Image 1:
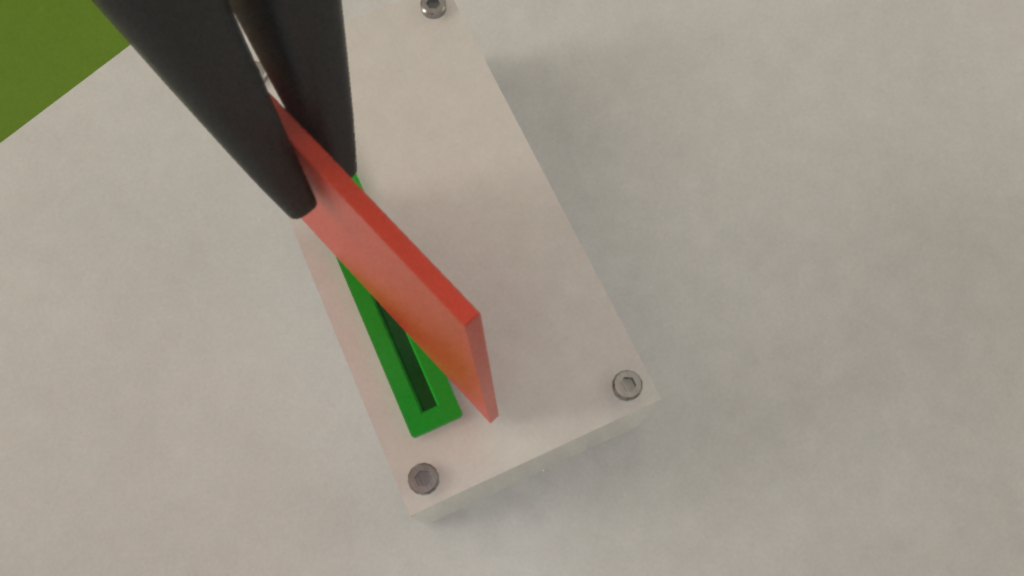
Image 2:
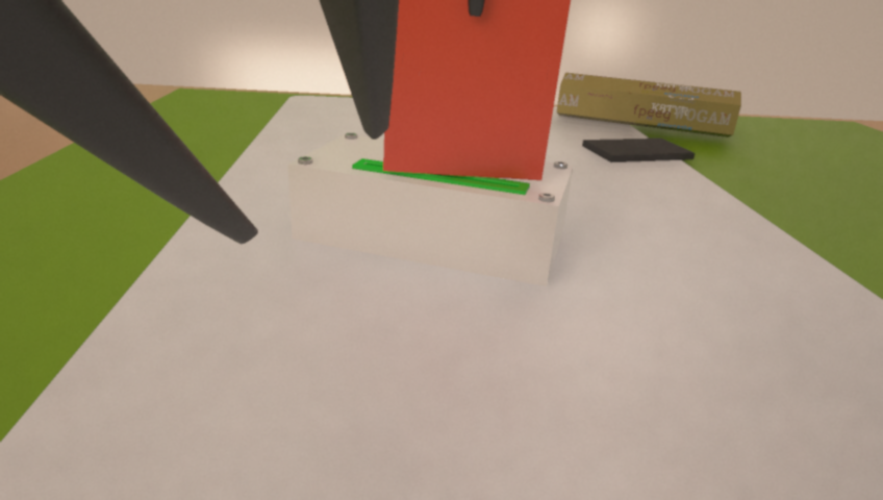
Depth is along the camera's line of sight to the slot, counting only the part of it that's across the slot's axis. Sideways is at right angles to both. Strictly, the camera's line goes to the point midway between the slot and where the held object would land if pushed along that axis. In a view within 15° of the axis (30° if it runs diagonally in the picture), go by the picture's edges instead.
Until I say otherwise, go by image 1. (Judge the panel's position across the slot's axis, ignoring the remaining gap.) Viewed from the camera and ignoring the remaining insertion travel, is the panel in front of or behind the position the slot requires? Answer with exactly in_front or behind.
in_front
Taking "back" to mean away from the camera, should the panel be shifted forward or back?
back
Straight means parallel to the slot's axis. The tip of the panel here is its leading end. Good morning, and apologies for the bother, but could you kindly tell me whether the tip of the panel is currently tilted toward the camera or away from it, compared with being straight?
Away
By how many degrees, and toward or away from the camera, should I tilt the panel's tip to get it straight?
2 degrees, toward the camera.
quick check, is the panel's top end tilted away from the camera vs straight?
no
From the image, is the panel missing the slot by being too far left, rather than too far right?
No
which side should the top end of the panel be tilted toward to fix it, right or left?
right
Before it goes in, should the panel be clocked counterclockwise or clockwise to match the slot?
clockwise
